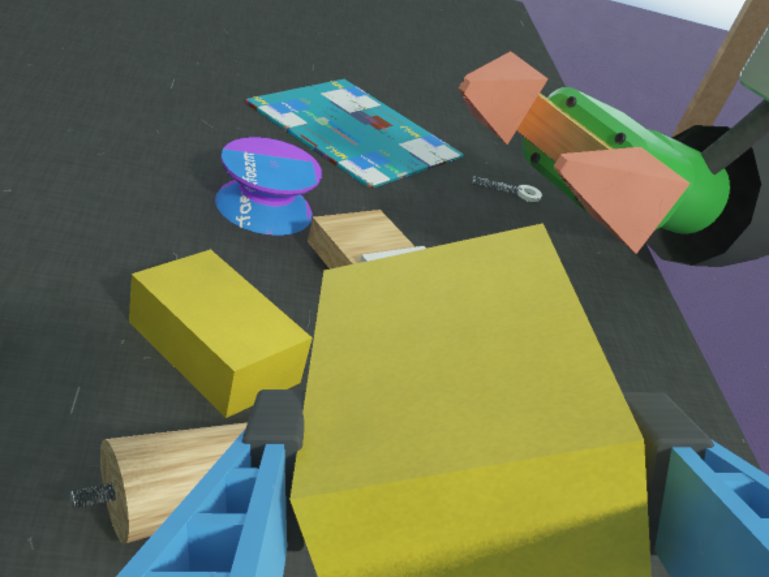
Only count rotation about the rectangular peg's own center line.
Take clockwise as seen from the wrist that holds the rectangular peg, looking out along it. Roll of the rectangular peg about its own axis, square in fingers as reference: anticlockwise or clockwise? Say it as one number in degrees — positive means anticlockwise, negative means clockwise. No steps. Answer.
14
